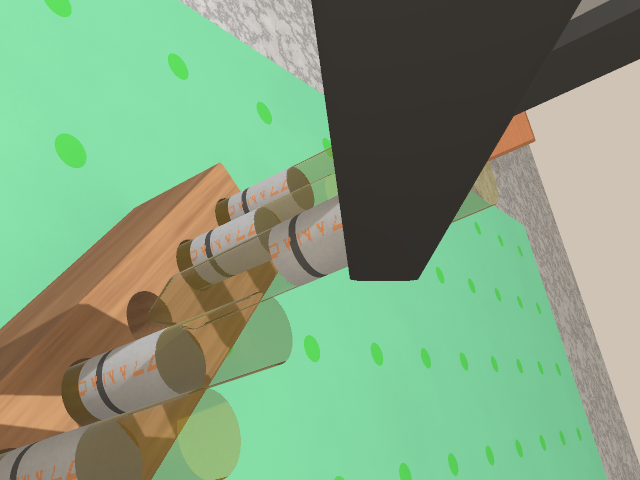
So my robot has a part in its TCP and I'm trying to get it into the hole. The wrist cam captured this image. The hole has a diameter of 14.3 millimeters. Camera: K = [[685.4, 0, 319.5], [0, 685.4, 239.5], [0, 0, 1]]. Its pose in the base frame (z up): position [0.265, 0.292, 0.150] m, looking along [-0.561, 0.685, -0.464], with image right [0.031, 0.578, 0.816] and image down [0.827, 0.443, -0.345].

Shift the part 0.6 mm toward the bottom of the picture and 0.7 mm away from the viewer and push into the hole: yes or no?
No. Tilt the part's rear end 3° away from the viewer, pivoting on its tip. Then make that move, and slide it straight in.
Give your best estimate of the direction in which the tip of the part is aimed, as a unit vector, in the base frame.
[-0.02, 0.06, -1.00]
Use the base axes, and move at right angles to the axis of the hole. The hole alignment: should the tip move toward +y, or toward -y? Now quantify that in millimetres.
+y, 0.9 mm
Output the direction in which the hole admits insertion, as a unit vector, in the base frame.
[0.00, 0.00, -1.00]
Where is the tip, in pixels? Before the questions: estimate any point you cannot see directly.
x=153, y=316
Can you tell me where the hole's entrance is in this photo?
x=150, y=320
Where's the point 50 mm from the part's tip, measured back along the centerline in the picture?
x=324, y=239
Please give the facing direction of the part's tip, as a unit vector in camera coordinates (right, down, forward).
[-0.78, 0.35, 0.52]
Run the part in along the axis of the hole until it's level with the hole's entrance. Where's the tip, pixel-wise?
x=147, y=318
